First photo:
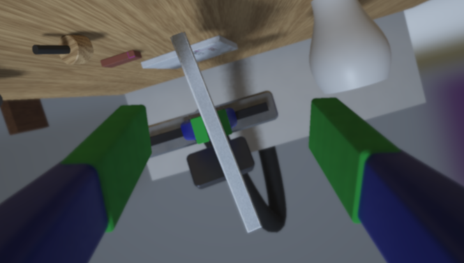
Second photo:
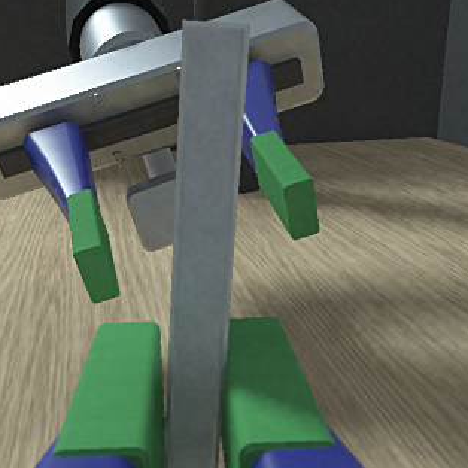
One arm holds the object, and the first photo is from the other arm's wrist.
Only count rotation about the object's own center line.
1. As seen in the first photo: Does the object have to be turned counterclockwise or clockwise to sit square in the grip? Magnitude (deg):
Clockwise, 5°
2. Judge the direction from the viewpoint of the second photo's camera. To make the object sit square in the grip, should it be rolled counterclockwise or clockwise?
Counterclockwise
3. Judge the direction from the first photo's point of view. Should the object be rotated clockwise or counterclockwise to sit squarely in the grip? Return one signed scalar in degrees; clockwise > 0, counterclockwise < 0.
5
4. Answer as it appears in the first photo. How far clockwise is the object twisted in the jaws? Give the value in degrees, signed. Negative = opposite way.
-5
